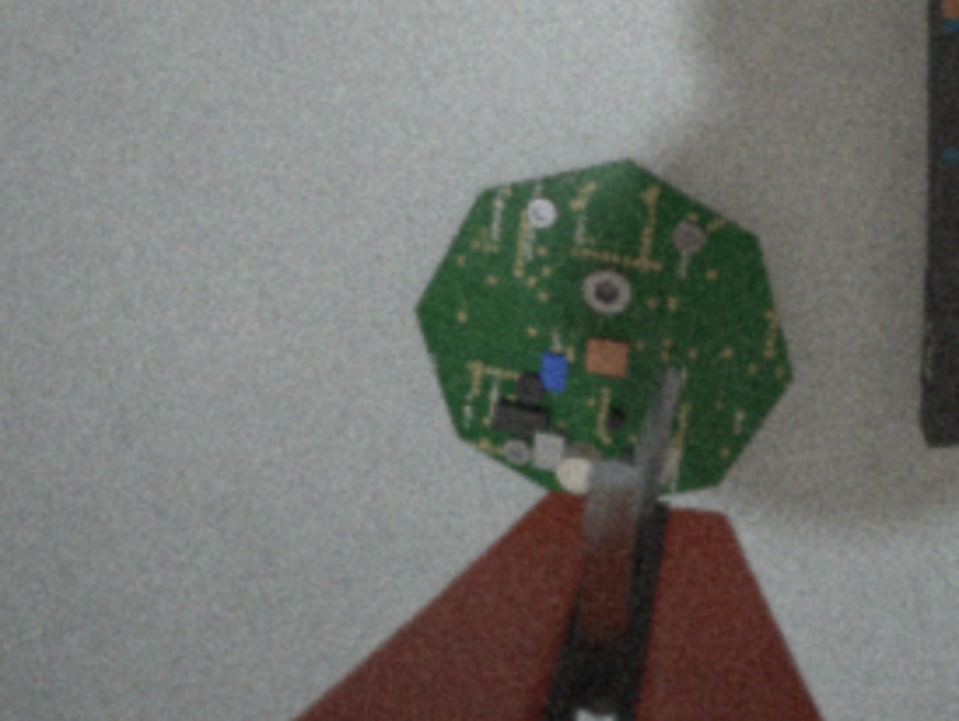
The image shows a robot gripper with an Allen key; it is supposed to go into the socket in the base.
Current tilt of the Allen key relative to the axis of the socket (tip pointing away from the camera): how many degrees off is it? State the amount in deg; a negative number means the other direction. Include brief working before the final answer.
If it were straight, the Allen key would be seen about 24° from end-on
It's seen about 26° from end-on
Its back end leans 26 - 24 = 2° away from the camera, so its tip points toward the camera
=> -2

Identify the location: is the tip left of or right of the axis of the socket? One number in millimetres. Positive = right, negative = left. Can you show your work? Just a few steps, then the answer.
Tip at (668, 377), socket at (606, 292)
Gap along the axis ≈ 27.5 mm
Pushed straight in, it lands at (682, 309)
Its miss has a component of 77.6 px right
Scale that way ≈ 6.24 px/mm
Offset = 77.6 / 6.24 = 12.4 mm
=> 12.4

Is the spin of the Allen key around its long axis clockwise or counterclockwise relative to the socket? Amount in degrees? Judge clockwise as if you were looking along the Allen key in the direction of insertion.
Hard to tell from this view: probably between 20° clockwise and 18° counterclockwise. I'd look again from closer, or from another side.

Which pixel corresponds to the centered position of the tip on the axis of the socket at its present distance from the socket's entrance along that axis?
(576, 356)
